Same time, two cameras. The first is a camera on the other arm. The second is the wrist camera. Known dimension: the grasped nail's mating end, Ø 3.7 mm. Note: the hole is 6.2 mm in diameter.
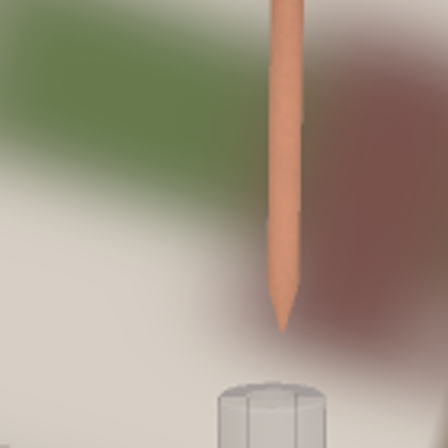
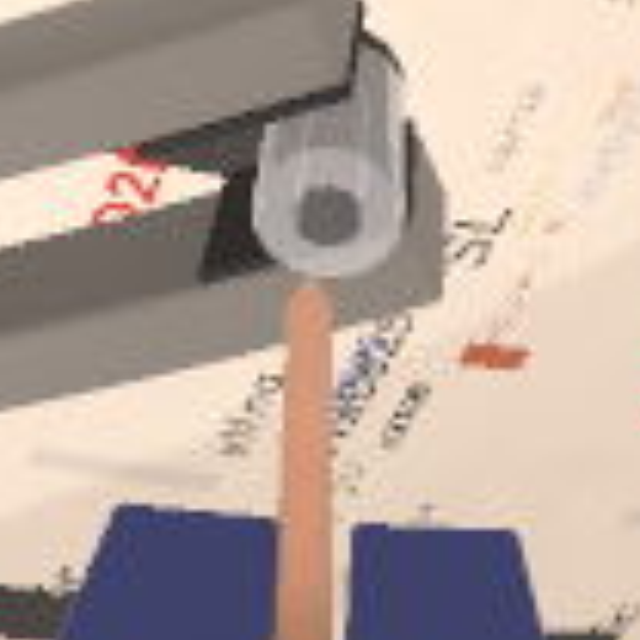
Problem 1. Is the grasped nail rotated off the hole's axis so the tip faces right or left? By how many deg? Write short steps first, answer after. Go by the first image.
Tip at (282, 331)
30 mm back along its center line: (286, 62)
If it were straight, that would be at (282, 61)
The difference has a component of 3.5 px right
At about 9.04 px/mm, that's 3.5 / 9.04 = 0.4 mm
Its rear end leans asin(0.4 / 30) = 1° that way, so its tip points left
Answer: left, 1°
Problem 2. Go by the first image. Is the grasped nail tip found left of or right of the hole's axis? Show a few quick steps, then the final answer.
Tip at (282, 331), hole at (271, 395)
Gap along the axis ≈ 8.3 mm
Pushed straight in, it lands at (282, 398)
Its miss has a component of 10.3 px right
Scale that way ≈ 8.22 px/mm
Offset = 10.3 / 8.22 = 1.3 mm
Answer: right
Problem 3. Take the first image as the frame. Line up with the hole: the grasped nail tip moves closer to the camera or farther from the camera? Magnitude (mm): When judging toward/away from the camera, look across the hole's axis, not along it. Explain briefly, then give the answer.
The first image: tip at (282, 331), hole at (271, 395)
The second image: tip at (310, 278), hole at (327, 216)
Let g be the gap along the axis, d the offset away from the first image's camera, and s the offset to the right in the first image
s ≈ 1.3 mm
In the first image it looks 7.6 mm out along the axis: 0.97 g + 0.25 d = 7.6
In the second image it looks -1.0 mm across the axis (right is positive): 0.9 d + 0.44 s = -1.0
Solving: g = 8.3 mm, d = -1.7 mm
Answer: farther, 1.7 mm
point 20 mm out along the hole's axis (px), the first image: (271, 228)
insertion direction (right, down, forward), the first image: [0.01, 0.94, 0.34]
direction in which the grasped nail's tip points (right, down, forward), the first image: [-0.01, 0.95, 0.31]
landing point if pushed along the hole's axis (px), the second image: (315, 233)
